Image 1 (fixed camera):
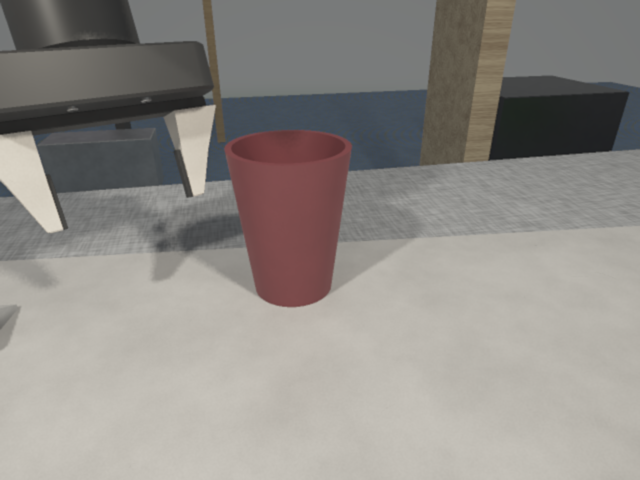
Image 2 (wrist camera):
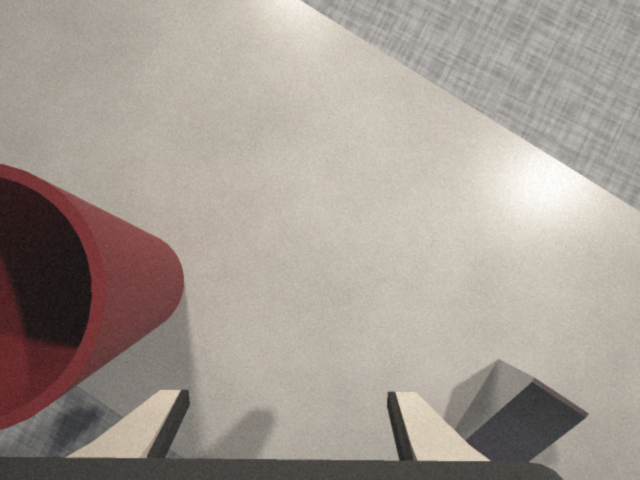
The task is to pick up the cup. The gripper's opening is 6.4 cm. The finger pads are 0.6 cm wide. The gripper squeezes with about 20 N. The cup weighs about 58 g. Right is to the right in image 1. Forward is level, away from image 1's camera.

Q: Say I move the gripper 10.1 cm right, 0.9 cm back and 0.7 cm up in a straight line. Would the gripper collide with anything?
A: Yes.
